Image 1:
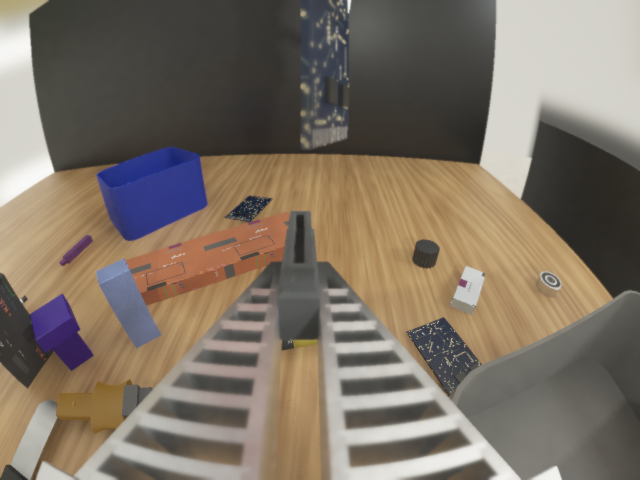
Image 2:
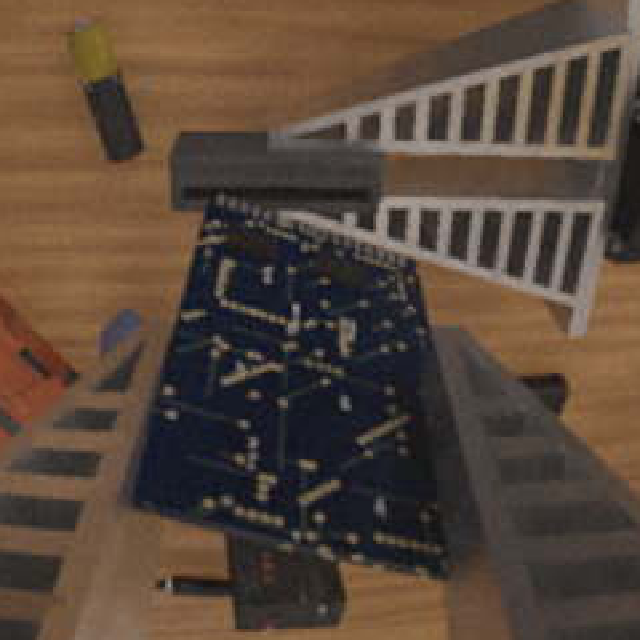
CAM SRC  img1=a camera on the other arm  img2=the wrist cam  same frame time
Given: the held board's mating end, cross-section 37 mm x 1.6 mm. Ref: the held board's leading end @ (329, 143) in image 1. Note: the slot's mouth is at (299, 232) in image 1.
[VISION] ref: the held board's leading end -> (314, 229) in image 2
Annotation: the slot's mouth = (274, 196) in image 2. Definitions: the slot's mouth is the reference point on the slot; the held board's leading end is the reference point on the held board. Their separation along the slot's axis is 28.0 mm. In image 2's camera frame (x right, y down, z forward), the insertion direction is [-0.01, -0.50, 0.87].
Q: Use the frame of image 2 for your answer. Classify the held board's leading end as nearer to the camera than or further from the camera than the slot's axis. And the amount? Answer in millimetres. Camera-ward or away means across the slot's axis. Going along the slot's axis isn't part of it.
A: 8 mm nearer
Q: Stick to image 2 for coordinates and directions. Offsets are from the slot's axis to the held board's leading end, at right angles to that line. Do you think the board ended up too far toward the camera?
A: Yes
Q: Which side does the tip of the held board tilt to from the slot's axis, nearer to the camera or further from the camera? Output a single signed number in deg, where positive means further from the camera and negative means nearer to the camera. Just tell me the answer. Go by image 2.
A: 0
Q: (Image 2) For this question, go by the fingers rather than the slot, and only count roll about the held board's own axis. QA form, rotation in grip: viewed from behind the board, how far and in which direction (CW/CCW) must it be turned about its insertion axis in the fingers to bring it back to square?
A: 20° CCW
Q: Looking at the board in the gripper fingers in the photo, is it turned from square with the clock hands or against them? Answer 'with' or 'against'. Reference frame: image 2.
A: with
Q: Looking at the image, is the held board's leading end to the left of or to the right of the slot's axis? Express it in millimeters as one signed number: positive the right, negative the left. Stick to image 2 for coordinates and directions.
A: 8
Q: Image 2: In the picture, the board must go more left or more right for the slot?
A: More left
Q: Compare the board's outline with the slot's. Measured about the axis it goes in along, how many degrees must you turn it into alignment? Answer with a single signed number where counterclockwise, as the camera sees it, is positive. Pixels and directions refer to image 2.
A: +20 degrees
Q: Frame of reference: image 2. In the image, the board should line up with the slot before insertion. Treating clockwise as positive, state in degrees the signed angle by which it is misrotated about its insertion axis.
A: +20°
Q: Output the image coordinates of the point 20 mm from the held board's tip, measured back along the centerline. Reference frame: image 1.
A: (330, 66)
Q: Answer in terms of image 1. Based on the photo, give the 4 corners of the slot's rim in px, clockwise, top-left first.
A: (296, 212), (304, 212), (304, 262), (292, 262)
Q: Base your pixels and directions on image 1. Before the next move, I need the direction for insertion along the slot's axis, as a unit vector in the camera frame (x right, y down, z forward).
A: [0.00, 0.93, 0.38]
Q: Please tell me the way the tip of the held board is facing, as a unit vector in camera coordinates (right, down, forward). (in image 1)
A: [0.00, 0.93, 0.38]
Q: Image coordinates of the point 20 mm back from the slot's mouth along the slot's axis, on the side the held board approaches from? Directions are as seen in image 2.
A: (268, 245)
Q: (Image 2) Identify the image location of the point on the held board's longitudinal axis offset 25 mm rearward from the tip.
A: (313, 315)
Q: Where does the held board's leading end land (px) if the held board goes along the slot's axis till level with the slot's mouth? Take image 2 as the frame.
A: (315, 161)
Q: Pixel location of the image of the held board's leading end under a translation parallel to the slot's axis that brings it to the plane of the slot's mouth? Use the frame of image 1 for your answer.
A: (327, 243)
